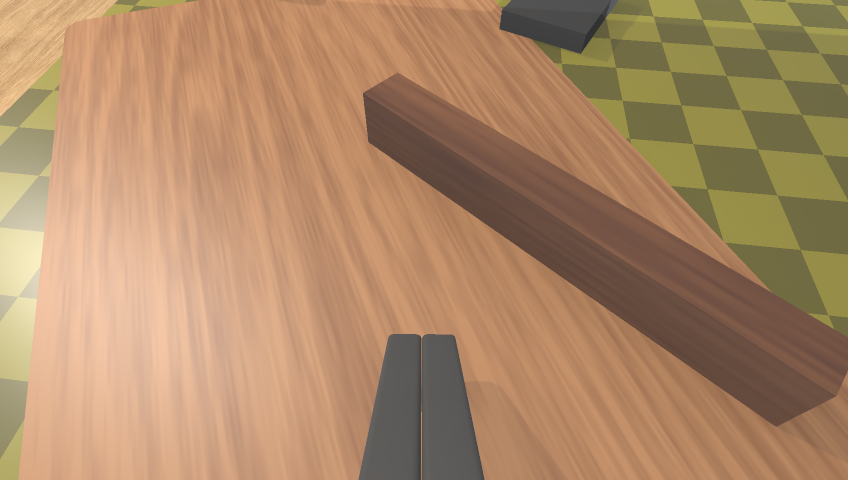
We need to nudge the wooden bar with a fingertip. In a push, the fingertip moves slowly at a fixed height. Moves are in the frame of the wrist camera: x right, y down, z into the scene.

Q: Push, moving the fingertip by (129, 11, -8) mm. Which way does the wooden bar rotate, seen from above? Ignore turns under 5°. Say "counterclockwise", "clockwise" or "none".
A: counterclockwise
